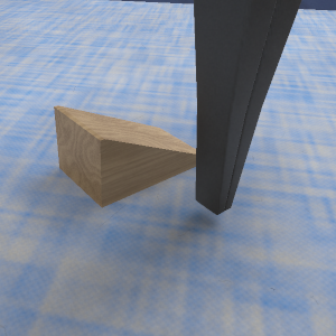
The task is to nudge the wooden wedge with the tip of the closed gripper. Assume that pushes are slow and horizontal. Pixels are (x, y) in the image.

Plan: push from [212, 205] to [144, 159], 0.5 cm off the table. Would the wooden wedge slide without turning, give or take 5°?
No.

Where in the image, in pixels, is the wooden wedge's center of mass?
[120, 150]

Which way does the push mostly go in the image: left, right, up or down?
left
